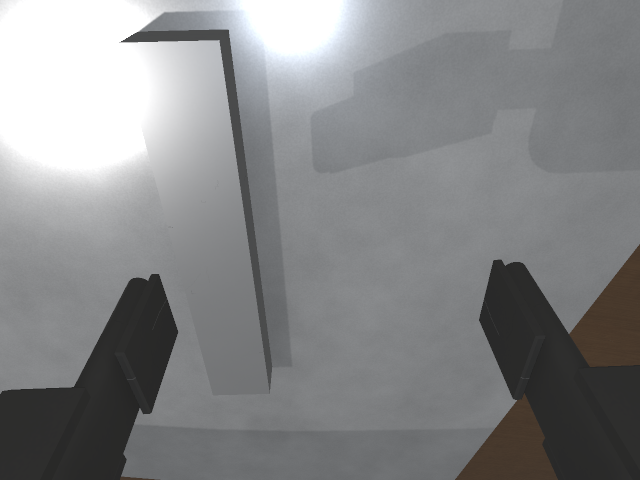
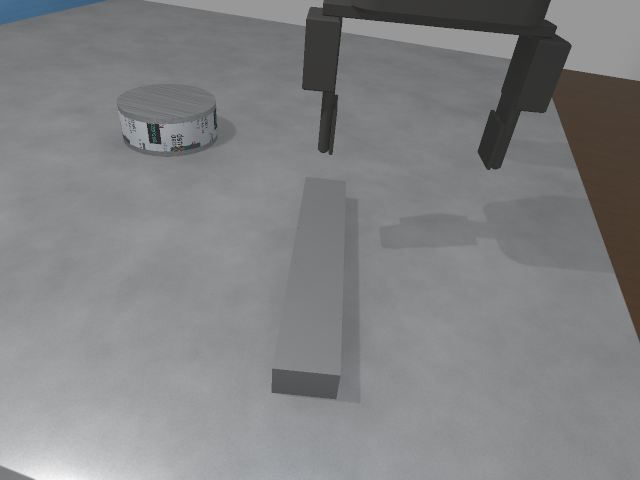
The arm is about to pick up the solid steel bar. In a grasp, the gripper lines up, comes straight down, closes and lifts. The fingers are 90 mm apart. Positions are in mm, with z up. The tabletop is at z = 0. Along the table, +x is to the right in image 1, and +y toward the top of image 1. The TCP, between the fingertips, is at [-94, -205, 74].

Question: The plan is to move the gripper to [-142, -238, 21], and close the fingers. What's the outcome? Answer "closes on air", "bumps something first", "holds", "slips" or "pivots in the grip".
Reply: closes on air

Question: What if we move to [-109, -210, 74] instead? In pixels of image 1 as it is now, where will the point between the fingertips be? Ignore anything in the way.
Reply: [275, 311]

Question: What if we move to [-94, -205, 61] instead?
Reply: [325, 268]

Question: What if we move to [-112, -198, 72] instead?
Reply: [263, 275]

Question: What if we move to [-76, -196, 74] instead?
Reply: [394, 274]

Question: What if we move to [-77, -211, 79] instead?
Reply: [387, 325]

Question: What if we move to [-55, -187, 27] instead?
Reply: [436, 166]

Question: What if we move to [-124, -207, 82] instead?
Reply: [218, 325]

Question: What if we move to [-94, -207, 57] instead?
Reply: [325, 266]
